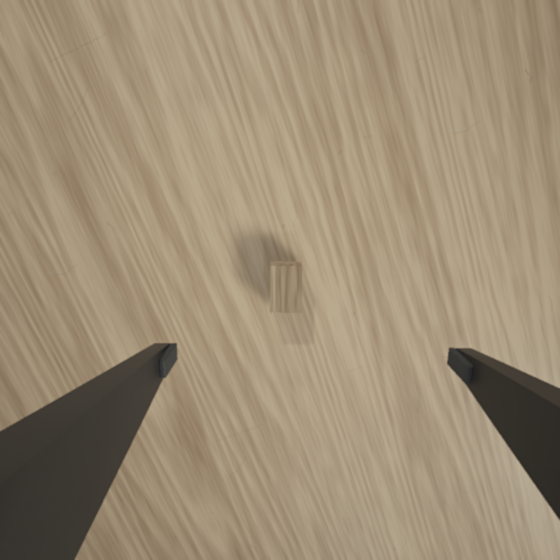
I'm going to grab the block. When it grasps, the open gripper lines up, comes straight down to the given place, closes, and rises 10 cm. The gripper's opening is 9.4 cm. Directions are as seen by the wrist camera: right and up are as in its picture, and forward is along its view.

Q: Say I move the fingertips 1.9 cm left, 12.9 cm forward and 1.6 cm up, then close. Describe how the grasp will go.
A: It's held firmly, and lifts cleanly.

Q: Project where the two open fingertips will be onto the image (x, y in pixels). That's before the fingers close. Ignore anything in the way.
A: (200, 293) and (337, 295)

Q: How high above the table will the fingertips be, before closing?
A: 0.7 cm
